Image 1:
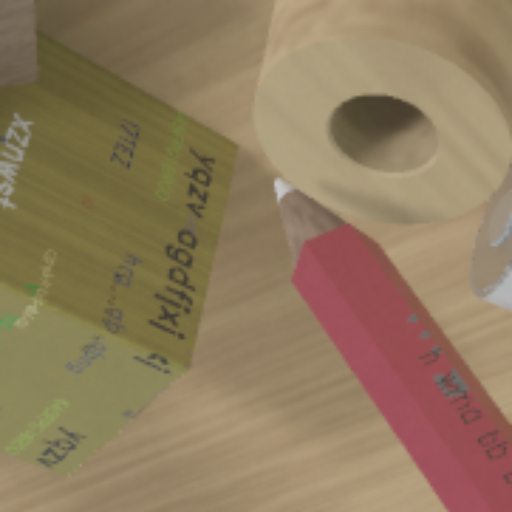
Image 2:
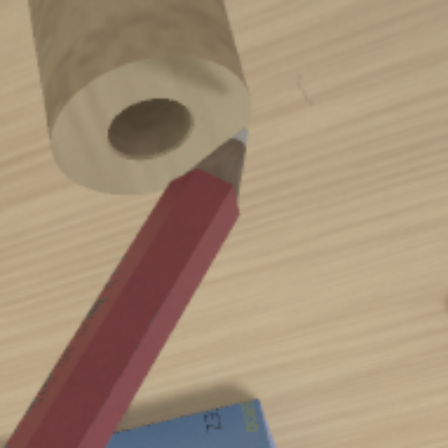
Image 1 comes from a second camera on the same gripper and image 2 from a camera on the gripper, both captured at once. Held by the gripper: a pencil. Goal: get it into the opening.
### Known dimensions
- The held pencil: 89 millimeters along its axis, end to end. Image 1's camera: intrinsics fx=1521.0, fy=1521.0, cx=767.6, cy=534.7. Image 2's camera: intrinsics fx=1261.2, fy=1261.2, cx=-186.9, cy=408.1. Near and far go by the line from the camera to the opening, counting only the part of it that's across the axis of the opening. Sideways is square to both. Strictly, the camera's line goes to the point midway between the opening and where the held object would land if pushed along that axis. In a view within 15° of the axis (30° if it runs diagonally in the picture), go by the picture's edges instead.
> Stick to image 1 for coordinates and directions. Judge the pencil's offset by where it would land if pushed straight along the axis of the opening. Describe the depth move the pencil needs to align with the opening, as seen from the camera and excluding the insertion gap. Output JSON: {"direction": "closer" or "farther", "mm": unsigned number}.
{"direction": "closer", "mm": 5.1}
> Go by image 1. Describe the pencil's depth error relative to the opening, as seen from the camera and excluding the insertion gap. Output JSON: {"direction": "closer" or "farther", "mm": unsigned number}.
{"direction": "farther", "mm": 5.1}
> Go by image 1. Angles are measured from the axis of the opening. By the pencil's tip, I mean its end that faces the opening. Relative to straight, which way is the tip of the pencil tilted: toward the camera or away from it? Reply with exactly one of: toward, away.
away
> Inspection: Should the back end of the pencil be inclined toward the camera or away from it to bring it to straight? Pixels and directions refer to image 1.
The back end should be inclined 13° away from the camera.
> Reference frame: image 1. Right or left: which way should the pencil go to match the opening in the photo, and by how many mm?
Right, 7.3 mm
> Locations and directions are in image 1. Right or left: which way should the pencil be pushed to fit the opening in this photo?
It should be pushed to the right.
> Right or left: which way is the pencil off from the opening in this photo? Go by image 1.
It's off to the left.
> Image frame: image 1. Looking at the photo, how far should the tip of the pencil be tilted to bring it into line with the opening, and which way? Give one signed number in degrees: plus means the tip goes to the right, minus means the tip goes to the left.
31°
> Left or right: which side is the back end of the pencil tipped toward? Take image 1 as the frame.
Right
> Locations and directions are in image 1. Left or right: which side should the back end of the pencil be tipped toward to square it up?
Left
